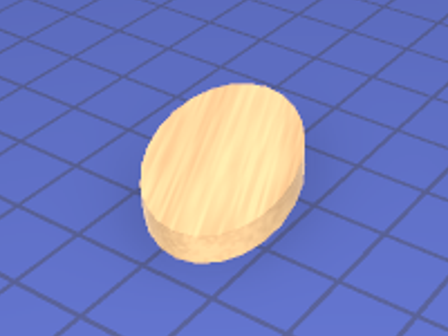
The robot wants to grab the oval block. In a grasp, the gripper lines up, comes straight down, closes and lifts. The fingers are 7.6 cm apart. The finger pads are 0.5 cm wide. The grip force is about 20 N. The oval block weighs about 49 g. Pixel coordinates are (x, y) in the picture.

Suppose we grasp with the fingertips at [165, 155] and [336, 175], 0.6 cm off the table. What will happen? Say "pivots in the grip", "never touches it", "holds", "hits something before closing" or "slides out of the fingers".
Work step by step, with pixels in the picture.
Way in: a finger hits the oval block at [163, 136].
Answer: hits something before closing
